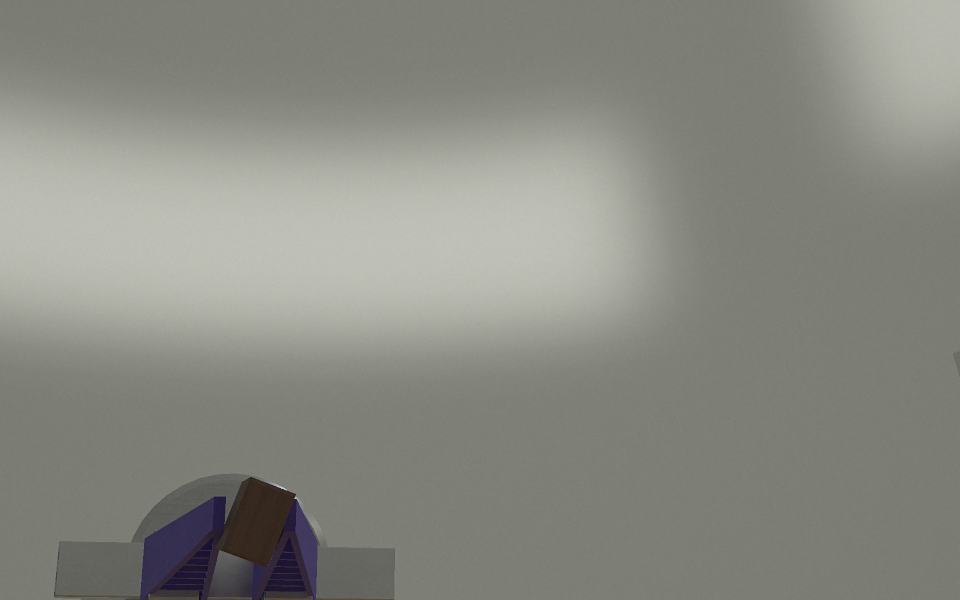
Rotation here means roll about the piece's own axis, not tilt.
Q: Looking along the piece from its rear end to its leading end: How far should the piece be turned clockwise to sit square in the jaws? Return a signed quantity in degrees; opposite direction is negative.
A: 19
